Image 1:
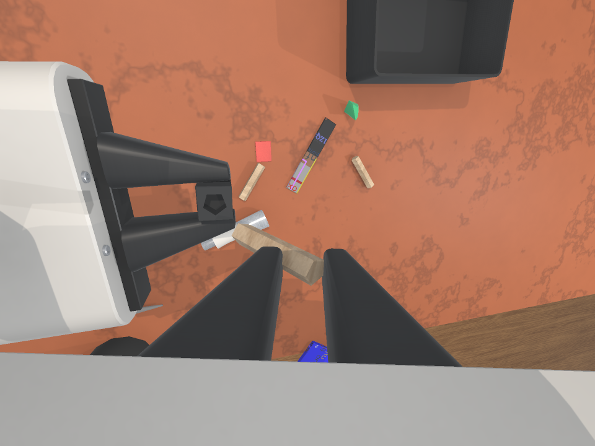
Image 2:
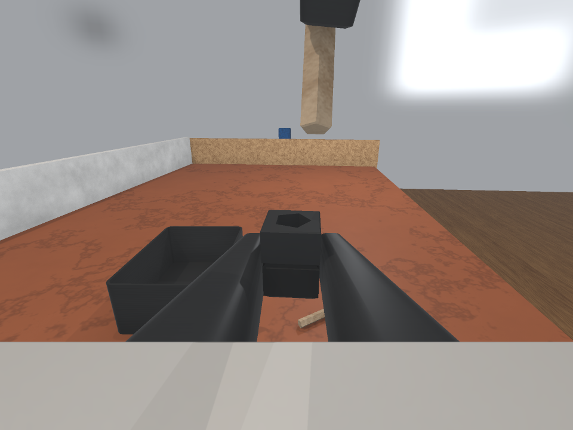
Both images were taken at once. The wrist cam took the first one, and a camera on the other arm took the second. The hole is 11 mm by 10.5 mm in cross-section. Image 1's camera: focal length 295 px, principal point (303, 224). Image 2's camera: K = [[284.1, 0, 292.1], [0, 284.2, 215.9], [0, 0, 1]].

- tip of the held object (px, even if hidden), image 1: (241, 232)
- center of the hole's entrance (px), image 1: (214, 203)
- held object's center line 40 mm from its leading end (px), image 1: (307, 267)
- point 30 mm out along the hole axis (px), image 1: (213, 223)
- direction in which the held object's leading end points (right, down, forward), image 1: [-0.69, -0.27, 0.68]
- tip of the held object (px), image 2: (315, 129)
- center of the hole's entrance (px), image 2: (292, 219)
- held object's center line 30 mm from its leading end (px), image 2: (319, 37)
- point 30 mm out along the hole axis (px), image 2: (292, 115)
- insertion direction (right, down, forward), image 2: [0.00, 0.92, 0.39]
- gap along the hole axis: 25 mm
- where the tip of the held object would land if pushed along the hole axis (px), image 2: (313, 207)
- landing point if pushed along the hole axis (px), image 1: (238, 215)

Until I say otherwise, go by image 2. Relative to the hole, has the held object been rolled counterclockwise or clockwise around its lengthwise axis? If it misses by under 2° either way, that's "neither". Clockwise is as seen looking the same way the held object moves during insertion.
clockwise

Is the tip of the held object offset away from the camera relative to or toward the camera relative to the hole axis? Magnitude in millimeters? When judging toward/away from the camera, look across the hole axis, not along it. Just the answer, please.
away, 11 mm

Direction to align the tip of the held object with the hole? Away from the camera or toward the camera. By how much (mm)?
toward, 11 mm

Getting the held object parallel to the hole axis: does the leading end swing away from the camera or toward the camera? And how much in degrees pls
away, 29°

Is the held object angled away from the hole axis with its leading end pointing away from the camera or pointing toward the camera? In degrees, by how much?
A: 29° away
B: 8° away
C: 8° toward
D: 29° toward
D

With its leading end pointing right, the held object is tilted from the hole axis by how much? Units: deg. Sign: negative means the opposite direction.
-2

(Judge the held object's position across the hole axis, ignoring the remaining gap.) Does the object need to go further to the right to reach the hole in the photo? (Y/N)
N

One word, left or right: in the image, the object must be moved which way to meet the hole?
left

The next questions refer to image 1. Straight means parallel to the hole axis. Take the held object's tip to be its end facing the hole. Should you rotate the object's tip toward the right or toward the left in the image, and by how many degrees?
Toward the right, 29°

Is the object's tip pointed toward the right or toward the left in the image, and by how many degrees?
Toward the left, 29°

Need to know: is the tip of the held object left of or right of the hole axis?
right

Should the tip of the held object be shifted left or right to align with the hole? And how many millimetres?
left, 11 mm

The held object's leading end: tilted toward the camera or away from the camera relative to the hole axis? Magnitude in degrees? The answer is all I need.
toward, 1°
